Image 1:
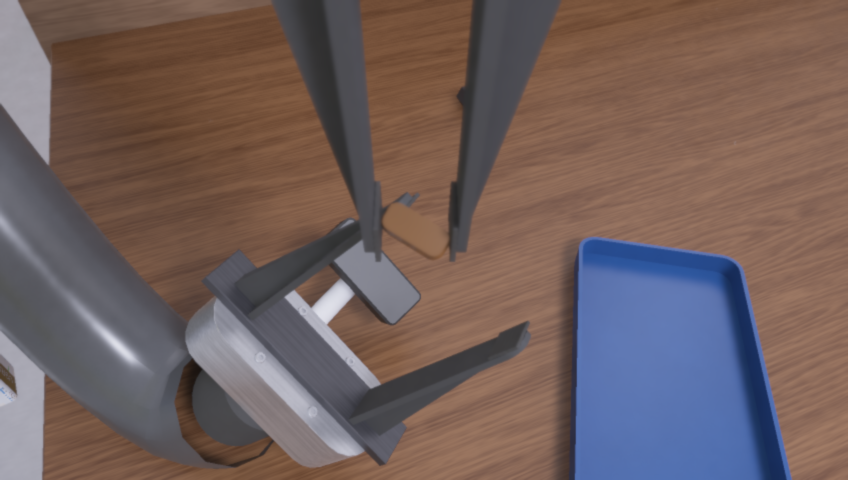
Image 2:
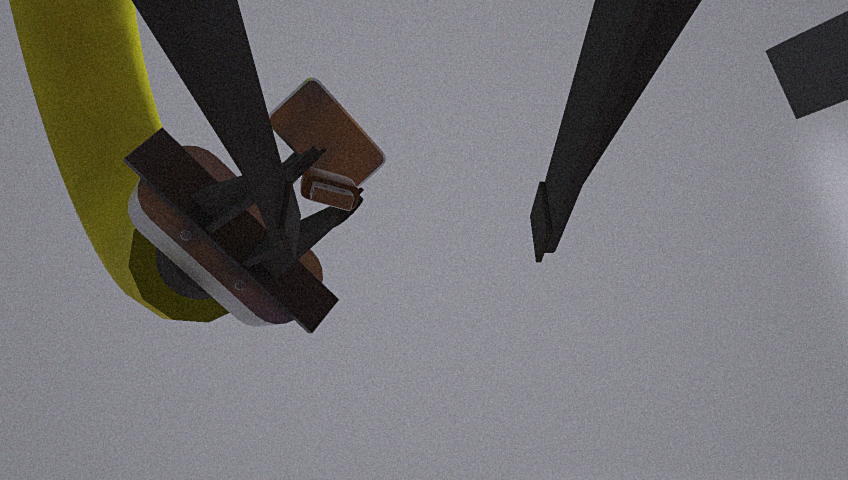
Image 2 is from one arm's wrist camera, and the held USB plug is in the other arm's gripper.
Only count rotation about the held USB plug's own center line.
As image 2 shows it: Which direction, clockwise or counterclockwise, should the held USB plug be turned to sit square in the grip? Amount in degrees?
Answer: 31° clockwise

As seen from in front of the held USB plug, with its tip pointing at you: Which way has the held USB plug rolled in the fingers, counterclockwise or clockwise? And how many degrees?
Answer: 31° counterclockwise

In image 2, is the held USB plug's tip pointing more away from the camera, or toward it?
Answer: Toward

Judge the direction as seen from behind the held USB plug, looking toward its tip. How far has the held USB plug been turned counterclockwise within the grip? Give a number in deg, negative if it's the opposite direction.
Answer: -31
